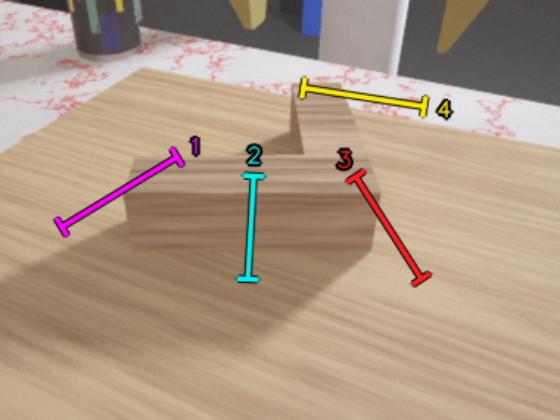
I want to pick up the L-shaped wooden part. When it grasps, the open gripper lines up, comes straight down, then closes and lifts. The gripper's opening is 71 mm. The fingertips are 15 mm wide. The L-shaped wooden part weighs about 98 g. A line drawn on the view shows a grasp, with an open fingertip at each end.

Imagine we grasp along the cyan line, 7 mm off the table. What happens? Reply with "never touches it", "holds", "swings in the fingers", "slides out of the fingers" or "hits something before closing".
holds
